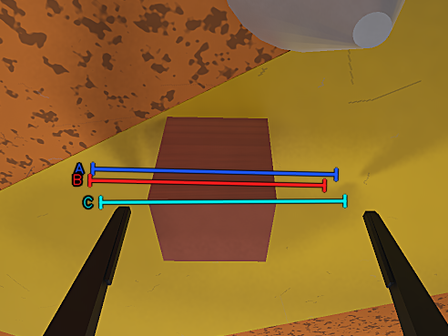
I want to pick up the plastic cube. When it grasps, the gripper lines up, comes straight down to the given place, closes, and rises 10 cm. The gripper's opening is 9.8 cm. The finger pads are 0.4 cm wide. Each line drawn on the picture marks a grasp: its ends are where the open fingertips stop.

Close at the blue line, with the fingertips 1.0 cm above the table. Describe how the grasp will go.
It's held firmly, and lifts cleanly.
